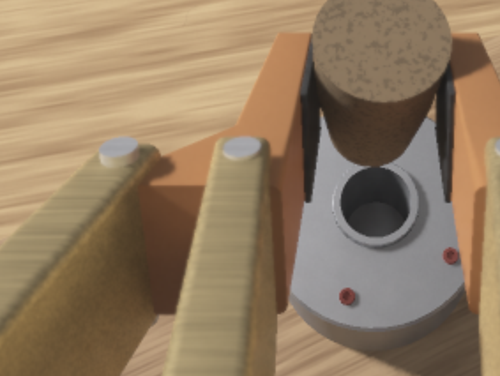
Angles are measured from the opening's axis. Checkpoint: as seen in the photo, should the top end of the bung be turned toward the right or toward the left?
left
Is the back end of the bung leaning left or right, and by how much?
Right, 3°
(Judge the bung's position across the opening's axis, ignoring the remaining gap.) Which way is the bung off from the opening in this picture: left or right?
left
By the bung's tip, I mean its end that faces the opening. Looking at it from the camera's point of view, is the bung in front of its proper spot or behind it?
front
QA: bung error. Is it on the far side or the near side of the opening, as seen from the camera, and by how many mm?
Near side, 9.7 mm
